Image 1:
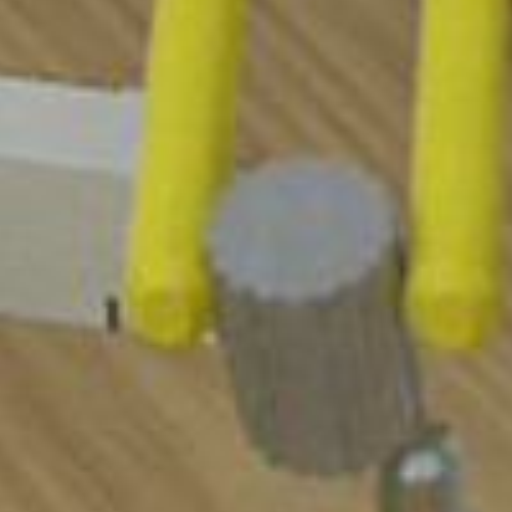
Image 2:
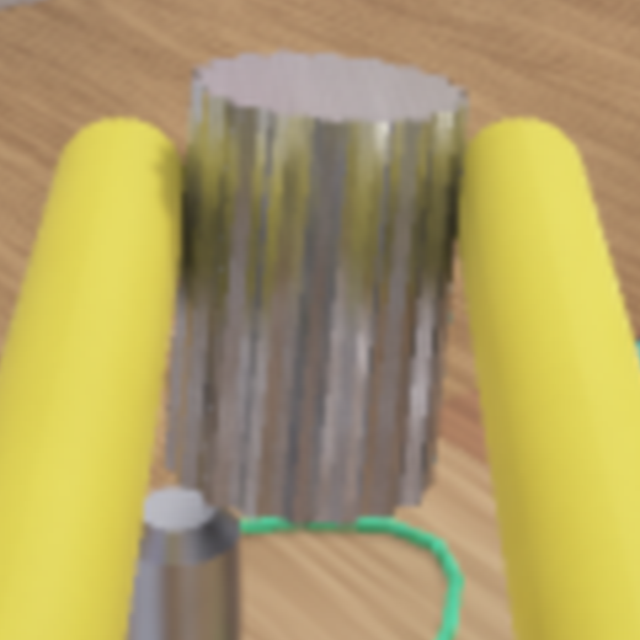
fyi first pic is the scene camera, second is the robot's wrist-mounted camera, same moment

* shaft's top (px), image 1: [417, 436]
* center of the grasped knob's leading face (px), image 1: [333, 407]
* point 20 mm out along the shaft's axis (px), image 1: [412, 261]
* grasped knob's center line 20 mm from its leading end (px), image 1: [303, 255]
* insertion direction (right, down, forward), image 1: [0.00, 0.64, 0.76]
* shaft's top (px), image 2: [177, 507]
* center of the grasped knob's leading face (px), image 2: [298, 466]
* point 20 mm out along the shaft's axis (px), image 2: [171, 206]
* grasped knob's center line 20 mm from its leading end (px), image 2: [325, 144]
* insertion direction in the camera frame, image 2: [0.00, 0.96, 0.29]
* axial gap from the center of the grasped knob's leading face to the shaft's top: 3.0 mm
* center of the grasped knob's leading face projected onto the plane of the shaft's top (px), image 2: [298, 509]
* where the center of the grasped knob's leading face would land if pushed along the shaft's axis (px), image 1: [334, 433]
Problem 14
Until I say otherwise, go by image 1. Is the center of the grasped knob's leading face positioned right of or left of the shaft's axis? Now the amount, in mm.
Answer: left, 7.3 mm
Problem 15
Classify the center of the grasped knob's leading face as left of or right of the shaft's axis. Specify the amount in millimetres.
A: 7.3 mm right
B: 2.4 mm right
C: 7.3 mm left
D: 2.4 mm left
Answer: C
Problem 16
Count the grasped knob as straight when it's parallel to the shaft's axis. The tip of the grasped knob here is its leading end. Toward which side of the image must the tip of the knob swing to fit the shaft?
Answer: Left
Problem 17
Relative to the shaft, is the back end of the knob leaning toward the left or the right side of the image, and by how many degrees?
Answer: Toward the left side, 5 degrees
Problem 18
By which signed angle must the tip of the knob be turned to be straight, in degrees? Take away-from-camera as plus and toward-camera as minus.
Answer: -8°
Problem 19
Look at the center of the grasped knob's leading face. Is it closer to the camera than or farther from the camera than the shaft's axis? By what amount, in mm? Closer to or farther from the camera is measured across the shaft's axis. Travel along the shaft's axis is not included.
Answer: farther, 0.7 mm
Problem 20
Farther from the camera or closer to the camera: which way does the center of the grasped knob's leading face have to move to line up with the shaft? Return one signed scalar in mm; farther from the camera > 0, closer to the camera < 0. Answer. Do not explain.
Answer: -0.7
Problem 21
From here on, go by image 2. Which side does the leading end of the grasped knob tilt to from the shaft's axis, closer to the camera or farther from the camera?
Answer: closer
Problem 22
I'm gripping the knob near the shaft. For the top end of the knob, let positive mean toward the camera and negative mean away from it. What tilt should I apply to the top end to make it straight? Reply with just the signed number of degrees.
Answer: 8
